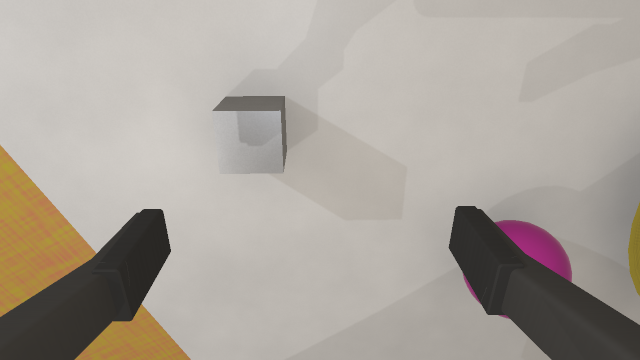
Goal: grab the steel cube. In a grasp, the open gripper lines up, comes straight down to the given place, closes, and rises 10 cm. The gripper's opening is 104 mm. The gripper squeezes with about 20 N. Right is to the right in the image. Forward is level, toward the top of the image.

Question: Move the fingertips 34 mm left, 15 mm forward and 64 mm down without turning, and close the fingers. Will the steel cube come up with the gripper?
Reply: Yes.

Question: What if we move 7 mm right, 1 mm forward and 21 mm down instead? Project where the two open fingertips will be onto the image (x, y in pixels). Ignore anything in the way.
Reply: (203, 200) and (452, 197)

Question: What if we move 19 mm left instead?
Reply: (113, 231) and (399, 228)

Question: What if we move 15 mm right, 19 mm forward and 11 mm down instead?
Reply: (211, 169) and (489, 167)

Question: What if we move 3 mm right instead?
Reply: (177, 230) and (460, 227)

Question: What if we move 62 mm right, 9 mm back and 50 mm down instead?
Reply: (330, 189) and (535, 187)

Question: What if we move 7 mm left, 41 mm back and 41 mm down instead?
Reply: (195, 255) and (399, 252)

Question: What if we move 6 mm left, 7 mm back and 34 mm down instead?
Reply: (183, 204) and (411, 202)

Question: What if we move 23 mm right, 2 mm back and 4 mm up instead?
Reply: (228, 241) and (516, 237)
